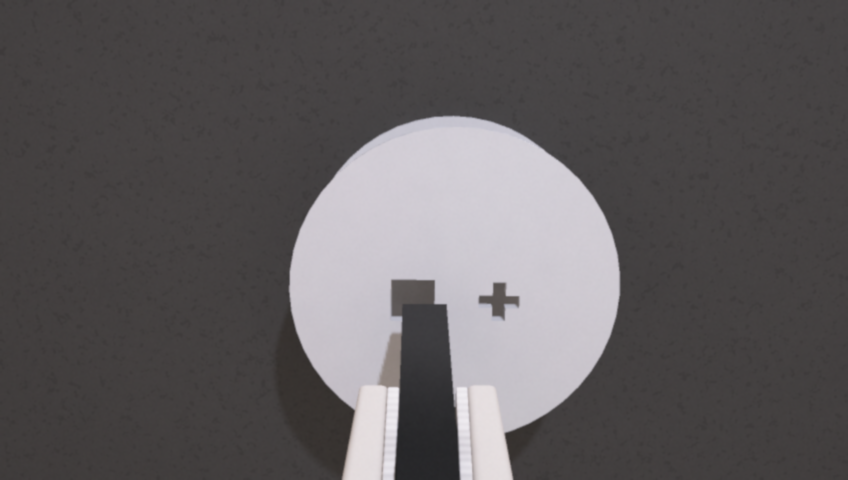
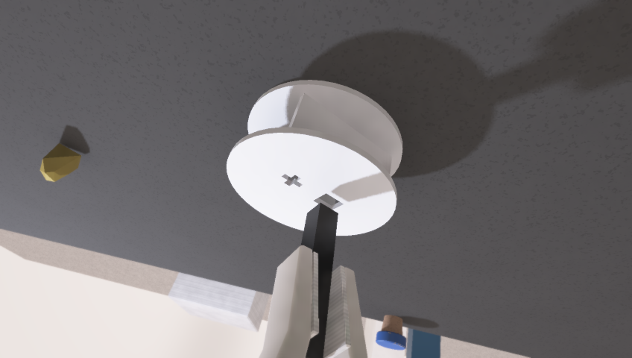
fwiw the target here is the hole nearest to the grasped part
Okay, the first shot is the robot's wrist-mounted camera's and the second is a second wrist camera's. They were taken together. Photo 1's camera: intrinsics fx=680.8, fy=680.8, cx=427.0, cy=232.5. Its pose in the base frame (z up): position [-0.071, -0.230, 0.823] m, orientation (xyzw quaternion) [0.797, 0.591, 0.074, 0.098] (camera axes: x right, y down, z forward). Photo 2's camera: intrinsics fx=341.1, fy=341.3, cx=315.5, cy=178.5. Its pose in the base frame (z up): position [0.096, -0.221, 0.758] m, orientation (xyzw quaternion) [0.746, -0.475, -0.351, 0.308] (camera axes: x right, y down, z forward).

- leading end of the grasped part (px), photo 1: (424, 322)
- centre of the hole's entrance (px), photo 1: (412, 300)
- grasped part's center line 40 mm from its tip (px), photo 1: (427, 464)
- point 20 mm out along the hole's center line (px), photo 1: (410, 337)
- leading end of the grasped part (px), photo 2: (322, 212)
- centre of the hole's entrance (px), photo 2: (328, 202)
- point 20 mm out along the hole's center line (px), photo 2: (317, 245)
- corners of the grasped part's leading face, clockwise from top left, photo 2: (307, 212), (320, 201), (338, 212), (324, 222)
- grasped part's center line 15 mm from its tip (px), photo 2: (318, 243)
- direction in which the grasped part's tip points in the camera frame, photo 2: [0.13, -0.70, 0.70]
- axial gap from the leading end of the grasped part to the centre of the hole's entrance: 7 mm
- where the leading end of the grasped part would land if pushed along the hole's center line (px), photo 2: (326, 197)
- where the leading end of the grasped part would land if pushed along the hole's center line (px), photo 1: (424, 309)
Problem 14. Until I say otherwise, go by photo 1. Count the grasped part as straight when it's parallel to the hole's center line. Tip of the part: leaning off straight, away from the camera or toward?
Toward
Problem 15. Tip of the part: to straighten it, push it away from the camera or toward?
Away
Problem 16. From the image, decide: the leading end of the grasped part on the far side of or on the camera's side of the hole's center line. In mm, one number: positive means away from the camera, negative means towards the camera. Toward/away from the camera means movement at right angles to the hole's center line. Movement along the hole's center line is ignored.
2
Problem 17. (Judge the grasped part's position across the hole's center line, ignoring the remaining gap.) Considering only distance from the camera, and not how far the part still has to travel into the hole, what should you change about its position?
Move it closer to the camera
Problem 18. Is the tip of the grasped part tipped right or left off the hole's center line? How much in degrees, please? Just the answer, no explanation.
left, 1°
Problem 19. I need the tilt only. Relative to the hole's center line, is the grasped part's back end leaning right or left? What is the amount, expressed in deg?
right, 1°
